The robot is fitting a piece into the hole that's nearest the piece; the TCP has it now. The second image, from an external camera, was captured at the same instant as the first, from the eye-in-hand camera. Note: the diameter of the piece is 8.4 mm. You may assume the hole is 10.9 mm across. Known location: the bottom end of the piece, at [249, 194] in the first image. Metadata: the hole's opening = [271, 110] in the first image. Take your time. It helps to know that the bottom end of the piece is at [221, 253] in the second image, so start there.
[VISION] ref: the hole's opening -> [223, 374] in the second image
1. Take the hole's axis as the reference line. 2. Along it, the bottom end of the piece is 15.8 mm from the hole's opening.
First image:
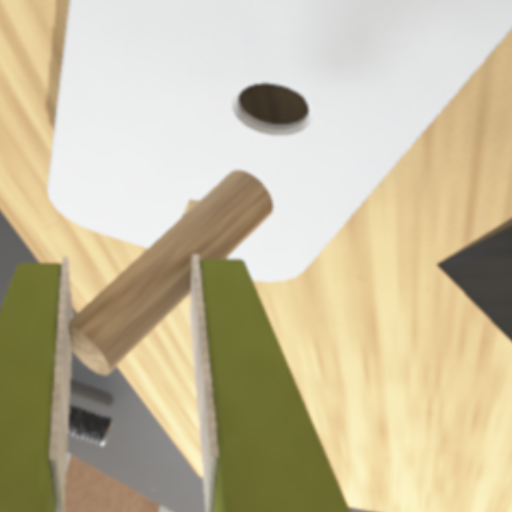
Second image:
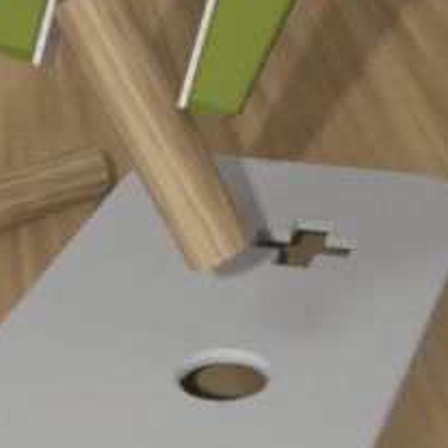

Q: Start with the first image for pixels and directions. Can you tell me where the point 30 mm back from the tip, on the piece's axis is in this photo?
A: [106, 330]
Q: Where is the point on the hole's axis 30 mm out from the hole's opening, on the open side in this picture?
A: [225, 287]
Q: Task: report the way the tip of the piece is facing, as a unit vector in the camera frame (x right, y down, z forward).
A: [0.68, -0.66, 0.33]
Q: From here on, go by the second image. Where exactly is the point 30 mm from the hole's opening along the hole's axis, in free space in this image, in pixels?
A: [215, 146]
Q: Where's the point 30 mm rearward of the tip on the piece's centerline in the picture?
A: [98, 21]
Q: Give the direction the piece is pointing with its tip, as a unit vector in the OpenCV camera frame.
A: [0.47, 0.81, 0.34]
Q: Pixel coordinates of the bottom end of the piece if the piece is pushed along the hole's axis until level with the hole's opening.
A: [225, 367]
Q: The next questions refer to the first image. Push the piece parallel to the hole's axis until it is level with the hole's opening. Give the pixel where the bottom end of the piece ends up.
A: [273, 103]
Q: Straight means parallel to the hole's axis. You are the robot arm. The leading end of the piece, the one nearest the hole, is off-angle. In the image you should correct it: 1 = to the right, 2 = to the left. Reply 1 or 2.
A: 2
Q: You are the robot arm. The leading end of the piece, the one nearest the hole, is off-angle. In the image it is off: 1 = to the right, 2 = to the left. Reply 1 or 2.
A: 1
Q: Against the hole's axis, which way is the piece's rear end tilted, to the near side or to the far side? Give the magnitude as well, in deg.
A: near side, 7°
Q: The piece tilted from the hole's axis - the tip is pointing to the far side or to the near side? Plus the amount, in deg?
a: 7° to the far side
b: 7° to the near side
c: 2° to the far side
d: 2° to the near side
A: a
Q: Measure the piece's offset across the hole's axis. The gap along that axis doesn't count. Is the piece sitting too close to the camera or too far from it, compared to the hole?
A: Too close
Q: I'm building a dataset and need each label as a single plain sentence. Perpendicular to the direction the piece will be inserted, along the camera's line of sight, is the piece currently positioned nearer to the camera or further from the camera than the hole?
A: It is positioned nearer to the camera.
